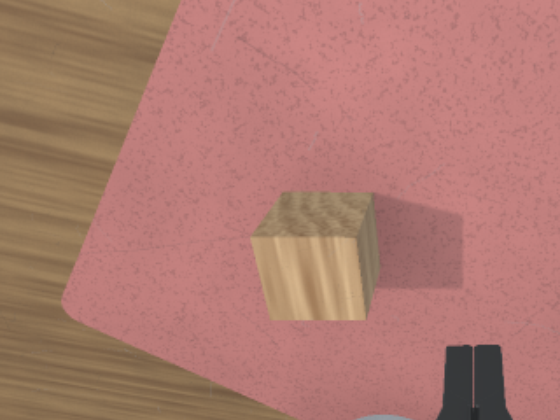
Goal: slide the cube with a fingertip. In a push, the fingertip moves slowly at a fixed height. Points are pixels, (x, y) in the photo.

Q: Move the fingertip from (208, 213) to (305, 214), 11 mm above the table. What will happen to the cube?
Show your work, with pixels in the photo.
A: In the photo, it goes mostly right.
The center of mass is at (323, 254). Projected to the push's height, it's at (327, 244).
The push's line passes above the center of mass.
Pushing right, above the center of mass, turns it clockwise.
Answer: It slides, and turns clockwise by about 25° (seen from above).
